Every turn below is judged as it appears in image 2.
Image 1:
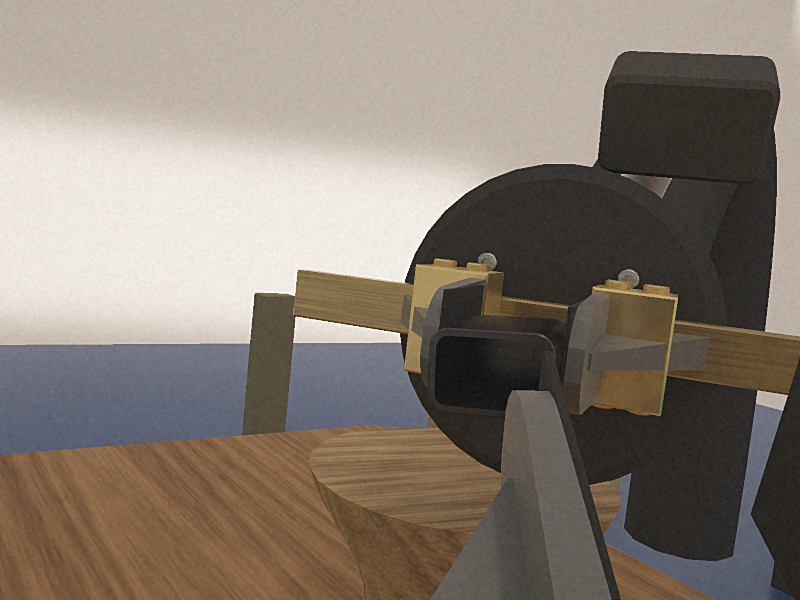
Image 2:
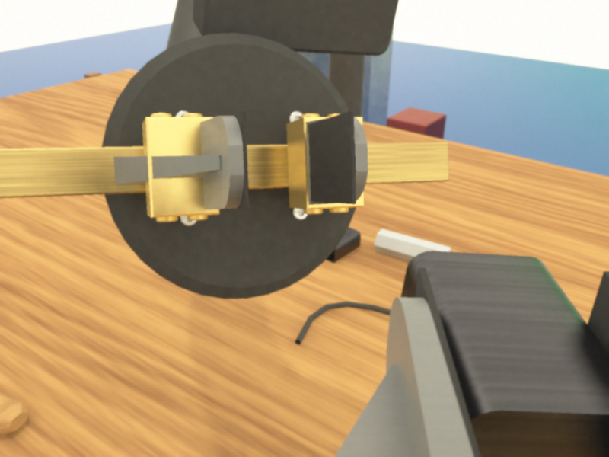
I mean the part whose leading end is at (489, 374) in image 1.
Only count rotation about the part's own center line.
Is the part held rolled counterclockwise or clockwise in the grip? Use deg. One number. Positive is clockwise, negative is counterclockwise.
4.7
